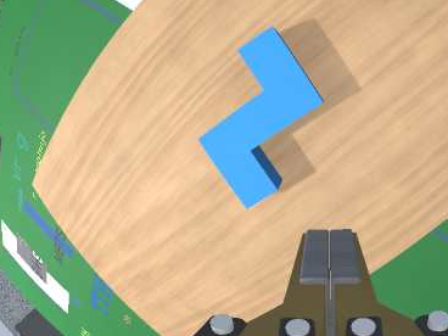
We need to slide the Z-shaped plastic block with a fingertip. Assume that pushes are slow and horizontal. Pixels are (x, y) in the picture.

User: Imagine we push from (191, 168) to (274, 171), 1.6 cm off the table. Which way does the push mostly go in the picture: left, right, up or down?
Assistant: right

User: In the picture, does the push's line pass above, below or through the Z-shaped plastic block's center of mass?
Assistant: Below it

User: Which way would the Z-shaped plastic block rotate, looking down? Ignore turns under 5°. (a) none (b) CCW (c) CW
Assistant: b
